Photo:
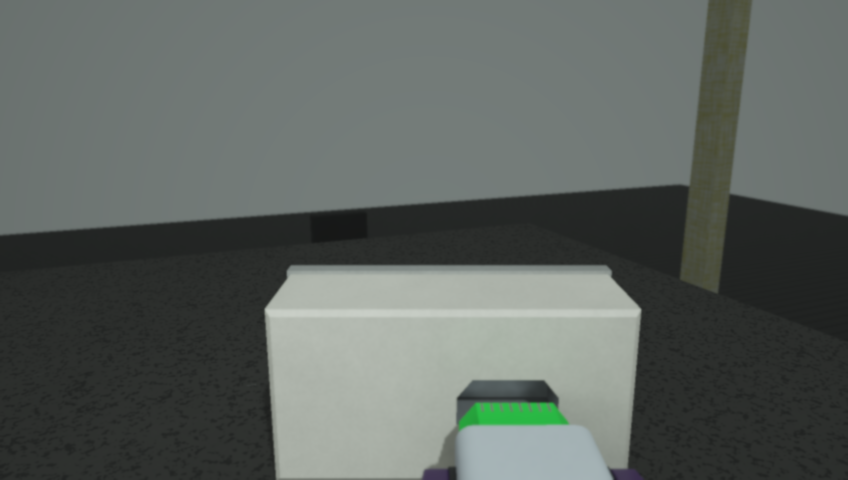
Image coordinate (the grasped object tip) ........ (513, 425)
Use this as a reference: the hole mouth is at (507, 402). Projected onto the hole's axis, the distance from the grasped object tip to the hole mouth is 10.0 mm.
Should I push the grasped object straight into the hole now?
Yes. It's lined up and straight, so guide it straight in.

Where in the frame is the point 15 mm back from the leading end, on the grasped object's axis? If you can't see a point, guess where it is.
(523, 466)

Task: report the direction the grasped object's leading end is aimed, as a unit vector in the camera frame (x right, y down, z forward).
[-0.01, -0.24, 0.97]

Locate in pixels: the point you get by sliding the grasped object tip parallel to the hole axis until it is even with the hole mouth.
(507, 402)

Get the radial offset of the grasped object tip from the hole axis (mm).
0.0 mm
